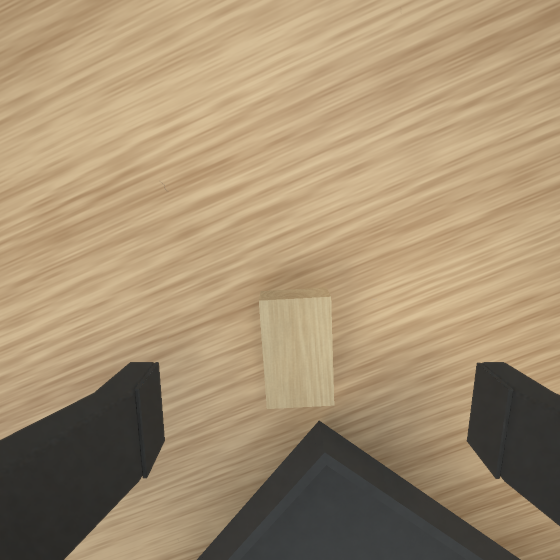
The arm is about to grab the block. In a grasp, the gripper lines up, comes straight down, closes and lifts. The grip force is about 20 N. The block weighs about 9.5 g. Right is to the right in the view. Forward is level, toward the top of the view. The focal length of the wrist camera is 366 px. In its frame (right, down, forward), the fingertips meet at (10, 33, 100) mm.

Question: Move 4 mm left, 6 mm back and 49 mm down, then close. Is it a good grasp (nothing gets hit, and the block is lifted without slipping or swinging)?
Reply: Yes

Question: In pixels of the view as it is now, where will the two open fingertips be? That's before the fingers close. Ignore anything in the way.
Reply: (191, 349) and (398, 349)

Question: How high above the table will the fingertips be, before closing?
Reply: 3 mm

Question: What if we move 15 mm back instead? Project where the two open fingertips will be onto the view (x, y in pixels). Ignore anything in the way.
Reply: (166, 449) and (466, 449)

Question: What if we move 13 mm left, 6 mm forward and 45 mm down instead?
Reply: (164, 324) and (381, 324)
